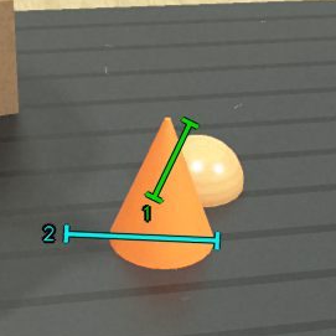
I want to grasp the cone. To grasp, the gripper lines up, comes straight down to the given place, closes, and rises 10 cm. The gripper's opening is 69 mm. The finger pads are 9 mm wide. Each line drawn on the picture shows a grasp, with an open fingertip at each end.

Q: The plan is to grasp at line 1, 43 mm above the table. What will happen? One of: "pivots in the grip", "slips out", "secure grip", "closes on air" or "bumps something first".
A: secure grip
